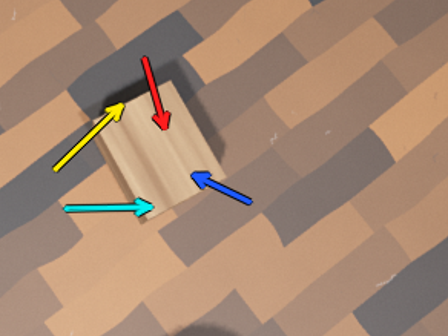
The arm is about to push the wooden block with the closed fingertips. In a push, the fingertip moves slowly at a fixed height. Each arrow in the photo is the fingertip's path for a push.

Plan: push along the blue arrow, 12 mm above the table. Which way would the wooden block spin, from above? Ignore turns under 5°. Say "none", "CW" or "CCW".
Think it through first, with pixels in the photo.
The push goes from (249, 201) to (194, 175).
In the photo, it goes mostly left.
The center of mass is at (155, 155).
The push's line passes through the center of mass.
Pushing left, through the center of mass, slides it with almost no turn.
Answer: none
